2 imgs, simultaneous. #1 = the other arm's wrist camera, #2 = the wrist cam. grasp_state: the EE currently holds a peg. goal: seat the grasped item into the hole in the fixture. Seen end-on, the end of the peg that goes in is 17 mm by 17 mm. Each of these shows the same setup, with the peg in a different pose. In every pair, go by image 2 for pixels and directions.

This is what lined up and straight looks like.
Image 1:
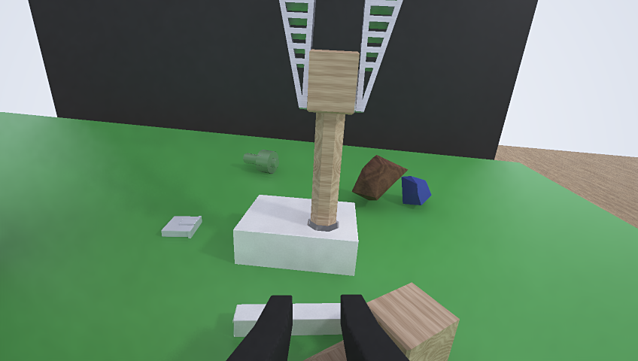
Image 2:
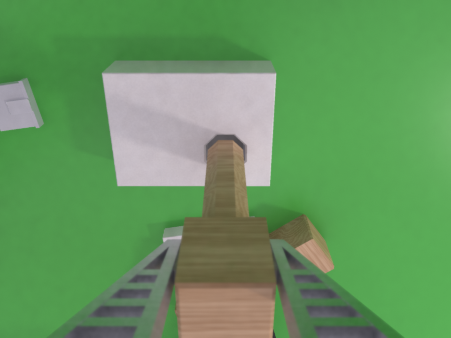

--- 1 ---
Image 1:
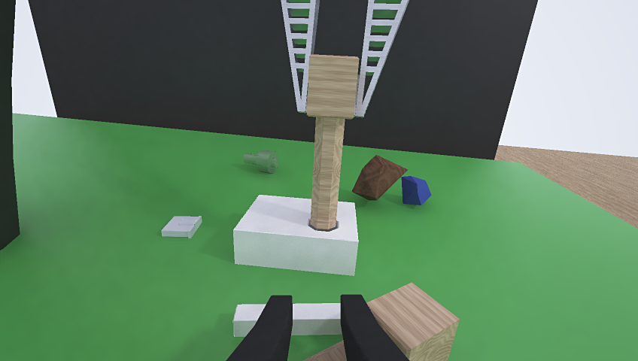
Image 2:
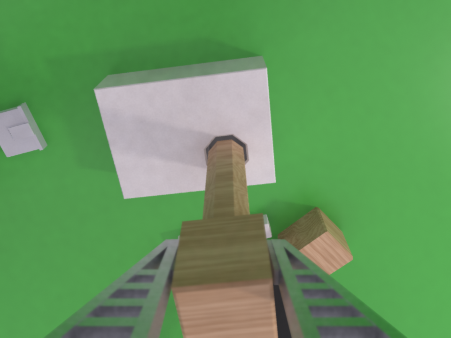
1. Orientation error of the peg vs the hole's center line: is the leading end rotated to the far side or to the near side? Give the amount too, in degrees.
0°
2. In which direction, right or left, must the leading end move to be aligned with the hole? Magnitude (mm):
0.1 mm left
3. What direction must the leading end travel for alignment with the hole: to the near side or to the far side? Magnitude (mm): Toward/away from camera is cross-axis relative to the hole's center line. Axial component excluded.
0.4 mm to the near side
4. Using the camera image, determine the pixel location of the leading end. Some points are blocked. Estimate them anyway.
(226, 156)
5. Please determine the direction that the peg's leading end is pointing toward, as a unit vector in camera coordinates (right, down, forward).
[0.00, -0.45, 0.89]
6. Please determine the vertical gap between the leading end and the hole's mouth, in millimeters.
0.5
